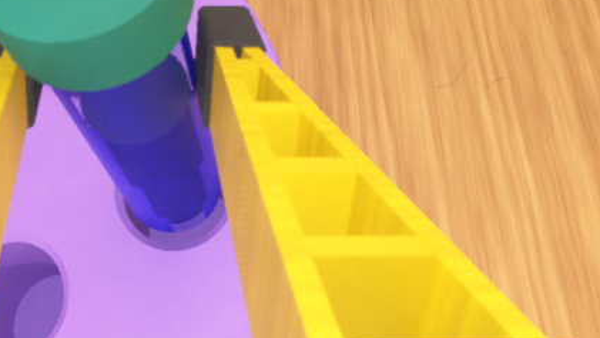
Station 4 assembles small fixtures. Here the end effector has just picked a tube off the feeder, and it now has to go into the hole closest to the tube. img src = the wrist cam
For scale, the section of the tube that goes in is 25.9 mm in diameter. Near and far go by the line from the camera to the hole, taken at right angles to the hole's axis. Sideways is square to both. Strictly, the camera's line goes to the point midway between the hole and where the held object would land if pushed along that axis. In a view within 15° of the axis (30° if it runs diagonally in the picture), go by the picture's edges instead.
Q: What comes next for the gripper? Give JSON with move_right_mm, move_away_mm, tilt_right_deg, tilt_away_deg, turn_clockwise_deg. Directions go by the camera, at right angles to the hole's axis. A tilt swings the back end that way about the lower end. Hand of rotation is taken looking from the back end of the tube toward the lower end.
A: {"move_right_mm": -0.2, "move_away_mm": -0.4, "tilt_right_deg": 0, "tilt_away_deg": 0, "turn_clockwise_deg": 0}

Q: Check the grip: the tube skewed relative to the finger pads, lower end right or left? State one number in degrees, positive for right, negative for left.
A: 11.6

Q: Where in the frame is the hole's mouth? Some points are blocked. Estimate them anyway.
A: [174, 188]

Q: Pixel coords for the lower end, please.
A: [173, 184]

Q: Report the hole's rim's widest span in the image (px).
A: 108

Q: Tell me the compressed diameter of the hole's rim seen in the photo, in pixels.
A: 104

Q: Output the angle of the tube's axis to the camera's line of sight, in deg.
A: 19.0

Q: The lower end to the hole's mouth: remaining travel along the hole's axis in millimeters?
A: 1.5 mm

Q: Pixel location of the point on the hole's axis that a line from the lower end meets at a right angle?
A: [173, 186]

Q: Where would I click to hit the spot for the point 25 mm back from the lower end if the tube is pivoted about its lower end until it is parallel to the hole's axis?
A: [159, 152]

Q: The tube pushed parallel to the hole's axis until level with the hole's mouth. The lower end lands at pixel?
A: [174, 186]
